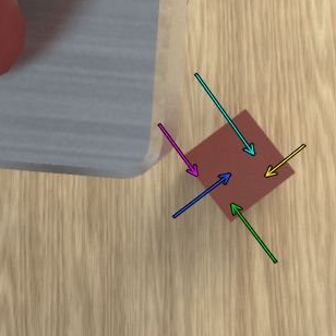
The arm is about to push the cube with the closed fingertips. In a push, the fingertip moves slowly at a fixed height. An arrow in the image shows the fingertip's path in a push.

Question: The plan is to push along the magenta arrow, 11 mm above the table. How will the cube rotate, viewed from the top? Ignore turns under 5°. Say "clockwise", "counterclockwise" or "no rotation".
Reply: counterclockwise
